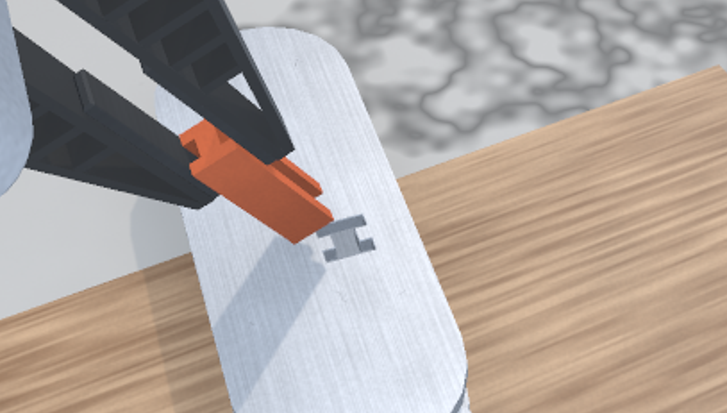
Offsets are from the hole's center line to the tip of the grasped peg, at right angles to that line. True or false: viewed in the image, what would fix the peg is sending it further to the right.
True

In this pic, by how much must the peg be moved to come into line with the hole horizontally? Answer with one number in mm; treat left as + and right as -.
-6.5 mm

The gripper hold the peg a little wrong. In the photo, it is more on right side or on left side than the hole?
Left side

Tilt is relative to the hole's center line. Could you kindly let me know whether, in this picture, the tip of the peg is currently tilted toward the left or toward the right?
The tip is tilted toward the right.

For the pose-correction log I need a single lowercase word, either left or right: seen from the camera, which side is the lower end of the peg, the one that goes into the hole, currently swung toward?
right

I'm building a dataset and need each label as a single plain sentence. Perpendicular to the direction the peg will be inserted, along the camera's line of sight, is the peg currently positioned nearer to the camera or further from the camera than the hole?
It is positioned further from the camera.

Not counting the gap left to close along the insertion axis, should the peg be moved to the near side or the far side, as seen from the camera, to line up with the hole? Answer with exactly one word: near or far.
near

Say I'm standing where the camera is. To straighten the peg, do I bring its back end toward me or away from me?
Away
